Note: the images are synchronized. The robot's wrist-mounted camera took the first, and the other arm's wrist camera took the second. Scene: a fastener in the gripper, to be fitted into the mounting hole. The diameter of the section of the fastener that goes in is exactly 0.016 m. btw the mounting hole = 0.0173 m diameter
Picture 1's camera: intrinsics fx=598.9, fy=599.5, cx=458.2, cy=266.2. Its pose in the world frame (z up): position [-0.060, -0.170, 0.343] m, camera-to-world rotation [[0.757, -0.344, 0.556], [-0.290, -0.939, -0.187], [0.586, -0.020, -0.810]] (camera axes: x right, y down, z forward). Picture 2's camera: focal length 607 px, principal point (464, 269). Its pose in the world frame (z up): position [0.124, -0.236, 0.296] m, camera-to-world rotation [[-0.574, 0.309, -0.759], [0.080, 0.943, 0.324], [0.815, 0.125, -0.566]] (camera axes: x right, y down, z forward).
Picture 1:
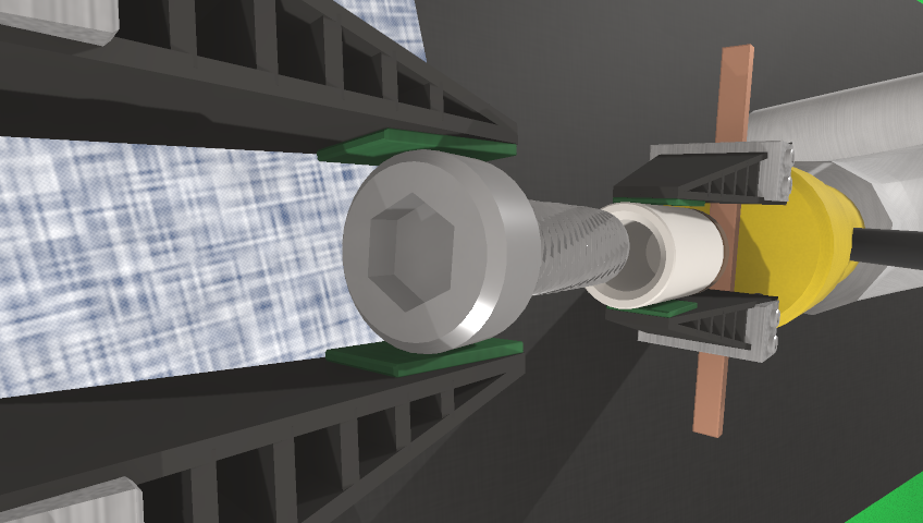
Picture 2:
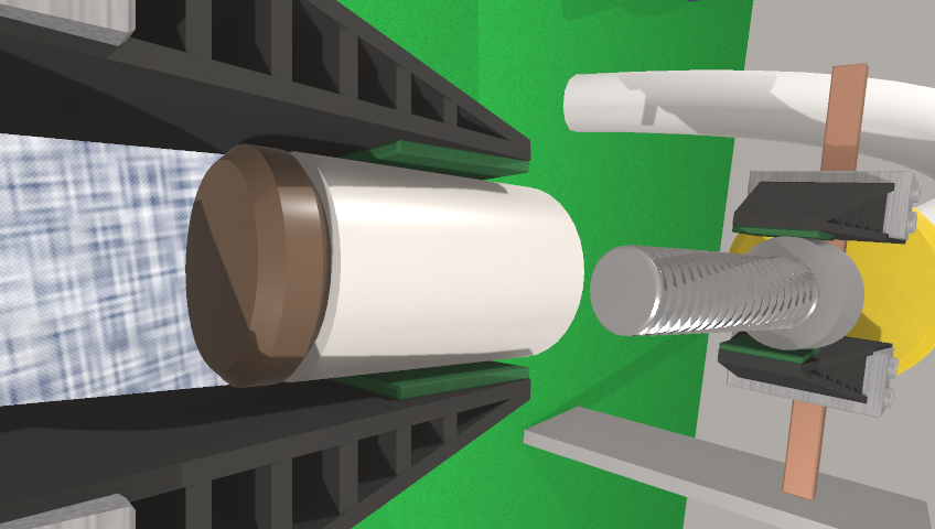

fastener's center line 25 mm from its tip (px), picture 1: (541, 248)
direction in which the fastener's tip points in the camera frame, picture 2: [-0.83, -0.03, -0.56]
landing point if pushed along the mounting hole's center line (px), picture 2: (534, 291)

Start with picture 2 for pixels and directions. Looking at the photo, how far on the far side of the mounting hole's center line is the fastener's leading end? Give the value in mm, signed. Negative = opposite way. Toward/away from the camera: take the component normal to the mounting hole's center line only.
-3.2

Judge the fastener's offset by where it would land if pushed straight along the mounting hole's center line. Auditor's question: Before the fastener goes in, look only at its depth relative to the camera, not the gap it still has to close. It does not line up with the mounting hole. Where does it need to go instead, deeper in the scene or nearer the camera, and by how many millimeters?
Deeper in the scene, 3.2 mm
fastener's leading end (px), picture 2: (621, 290)
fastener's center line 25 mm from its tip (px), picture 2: (709, 291)

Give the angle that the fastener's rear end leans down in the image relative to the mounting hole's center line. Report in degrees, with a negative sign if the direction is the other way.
1

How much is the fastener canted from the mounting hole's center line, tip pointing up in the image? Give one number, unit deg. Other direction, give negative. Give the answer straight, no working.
1
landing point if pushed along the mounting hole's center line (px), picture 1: (635, 244)

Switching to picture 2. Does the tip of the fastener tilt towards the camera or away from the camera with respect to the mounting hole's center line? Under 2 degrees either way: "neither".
away
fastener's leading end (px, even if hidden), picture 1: (593, 246)
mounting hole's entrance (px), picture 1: (621, 255)
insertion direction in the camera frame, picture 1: [0.63, -0.04, 0.77]
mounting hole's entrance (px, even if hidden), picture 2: (518, 271)
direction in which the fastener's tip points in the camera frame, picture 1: [0.54, -0.04, 0.84]

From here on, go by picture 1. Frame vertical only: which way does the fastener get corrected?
Toward the bottom

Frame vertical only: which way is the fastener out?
Toward the top
